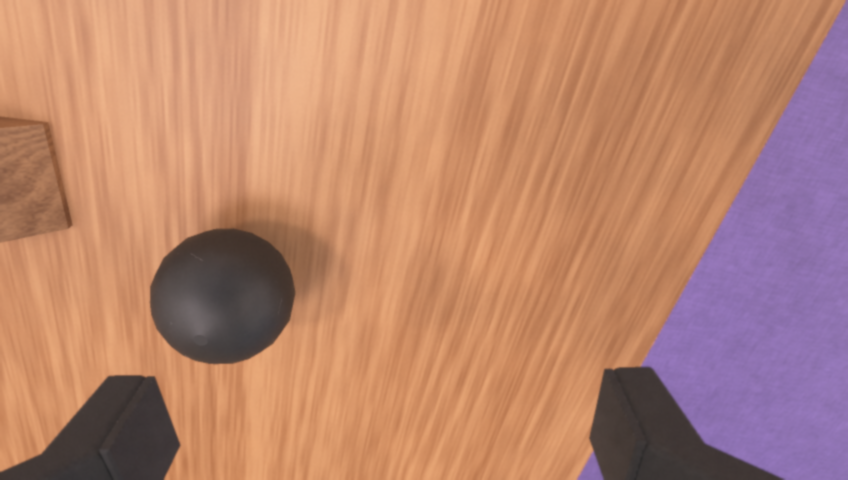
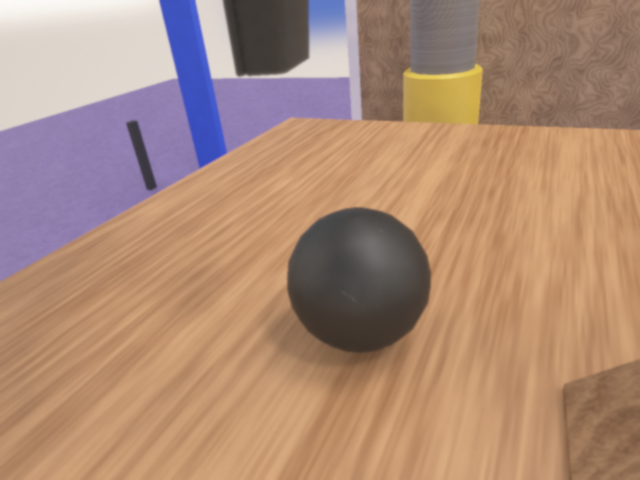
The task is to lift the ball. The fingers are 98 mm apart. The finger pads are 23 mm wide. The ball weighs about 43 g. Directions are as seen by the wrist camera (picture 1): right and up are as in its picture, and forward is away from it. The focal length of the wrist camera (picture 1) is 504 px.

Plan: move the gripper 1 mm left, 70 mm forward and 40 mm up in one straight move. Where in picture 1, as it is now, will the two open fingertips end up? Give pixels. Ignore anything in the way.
(263, 239) and (528, 234)

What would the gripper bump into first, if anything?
The ball

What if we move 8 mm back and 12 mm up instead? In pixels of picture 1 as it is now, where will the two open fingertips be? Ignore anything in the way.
(151, 367) and (607, 360)

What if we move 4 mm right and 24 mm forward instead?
(227, 382) and (581, 376)

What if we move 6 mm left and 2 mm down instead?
(143, 421) and (569, 414)

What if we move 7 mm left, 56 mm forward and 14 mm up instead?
(230, 315) and (518, 310)

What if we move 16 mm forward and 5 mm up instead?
(200, 372) and (574, 366)
